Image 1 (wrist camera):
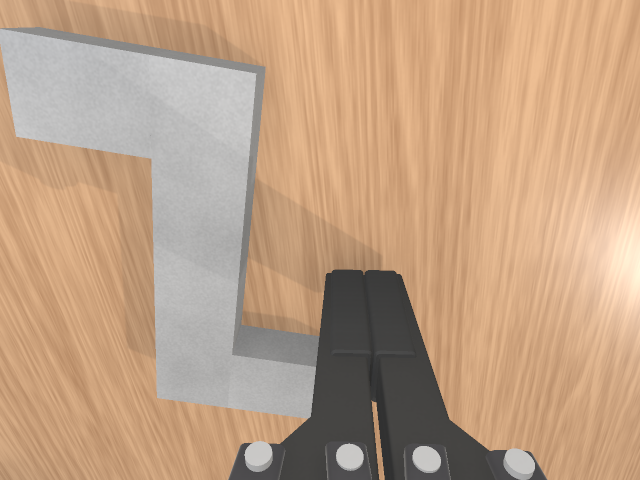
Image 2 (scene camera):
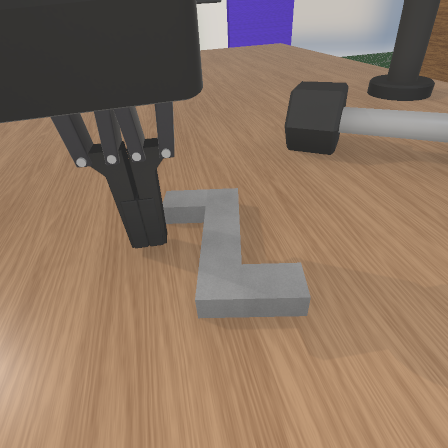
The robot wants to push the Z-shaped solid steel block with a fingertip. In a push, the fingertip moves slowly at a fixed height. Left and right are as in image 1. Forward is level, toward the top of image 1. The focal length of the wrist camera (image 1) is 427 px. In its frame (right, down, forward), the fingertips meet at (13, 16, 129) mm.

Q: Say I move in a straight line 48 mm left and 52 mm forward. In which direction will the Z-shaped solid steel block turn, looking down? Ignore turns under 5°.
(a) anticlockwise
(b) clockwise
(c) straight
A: a
